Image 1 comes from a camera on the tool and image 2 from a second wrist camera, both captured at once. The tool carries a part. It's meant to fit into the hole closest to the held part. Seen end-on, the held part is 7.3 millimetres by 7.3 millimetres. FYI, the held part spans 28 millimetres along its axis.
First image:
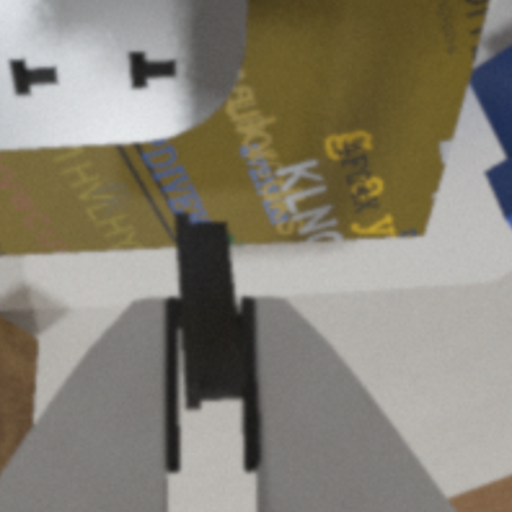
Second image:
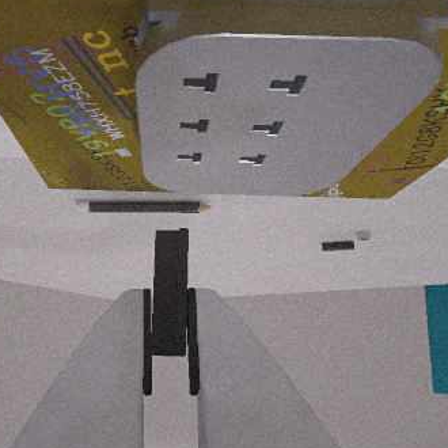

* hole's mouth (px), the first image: [153, 70]
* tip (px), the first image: [200, 227]
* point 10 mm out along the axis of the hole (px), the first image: [154, 104]
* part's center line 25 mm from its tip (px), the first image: [213, 377]
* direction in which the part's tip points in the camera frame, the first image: [-0.05, -0.75, 0.65]
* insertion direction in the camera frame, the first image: [-0.05, -0.75, 0.65]
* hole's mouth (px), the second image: [200, 83]
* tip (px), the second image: [171, 231]
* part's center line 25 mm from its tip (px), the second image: [168, 343]
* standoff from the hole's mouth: 38 mm
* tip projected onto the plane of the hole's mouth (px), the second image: [176, 80]
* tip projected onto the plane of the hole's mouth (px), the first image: [187, 71]

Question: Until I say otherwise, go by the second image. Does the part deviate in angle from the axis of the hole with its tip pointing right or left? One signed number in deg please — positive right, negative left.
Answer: 0

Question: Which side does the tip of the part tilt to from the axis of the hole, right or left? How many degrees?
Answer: 0°

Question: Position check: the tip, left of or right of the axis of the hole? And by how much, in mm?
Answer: left, 6 mm

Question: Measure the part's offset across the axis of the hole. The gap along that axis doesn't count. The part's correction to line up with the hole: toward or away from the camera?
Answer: Away

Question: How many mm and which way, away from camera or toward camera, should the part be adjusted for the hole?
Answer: 1 mm away from the camera.

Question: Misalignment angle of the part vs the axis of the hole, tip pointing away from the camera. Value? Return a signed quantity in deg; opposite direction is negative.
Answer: 0
